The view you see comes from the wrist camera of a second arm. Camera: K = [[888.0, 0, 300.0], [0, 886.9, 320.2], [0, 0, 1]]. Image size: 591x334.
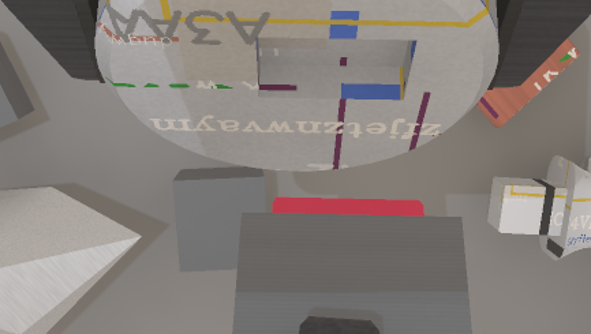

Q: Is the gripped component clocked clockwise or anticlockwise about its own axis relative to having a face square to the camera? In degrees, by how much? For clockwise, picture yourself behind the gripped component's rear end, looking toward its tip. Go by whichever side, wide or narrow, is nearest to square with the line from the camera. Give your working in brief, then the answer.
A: Across its tip, its midline runs from [277, 217] to [413, 220]
Square to the camera, that would run from [277, 219] to [413, 218]
So it's rolled about 4° clockwise
Answer: 4° clockwise
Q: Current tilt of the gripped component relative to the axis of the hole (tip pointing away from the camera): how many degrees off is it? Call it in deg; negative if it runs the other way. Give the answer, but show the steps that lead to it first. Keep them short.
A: If it were straight, the gripped component would be seen about 66° from end-on
It's seen about 63° from end-on
Its rear end leans 66 - 63 = 3° nearer to the camera, so its tip points further from the camera
Answer: 3
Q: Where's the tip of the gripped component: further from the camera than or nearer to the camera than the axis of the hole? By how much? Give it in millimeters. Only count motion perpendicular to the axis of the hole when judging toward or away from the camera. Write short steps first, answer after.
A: Tip at [345, 219], hole at [333, 70]
Gap along the axis ≈ 24.4 mm
Pushed straight in, it lands at [344, 65]
Its miss has a component of 5.2 px nearer to the camera
Scale that way ≈ 3.97 px/mm
Offset = 5.2 / 3.97 = 1.3 mm
Answer: 1.3 mm nearer
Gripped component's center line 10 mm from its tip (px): [345, 287]
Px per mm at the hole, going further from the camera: 3.9
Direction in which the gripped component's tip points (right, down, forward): [0.02, -0.94, 0.35]
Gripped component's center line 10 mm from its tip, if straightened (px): [345, 288]
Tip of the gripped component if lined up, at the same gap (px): [333, 223]
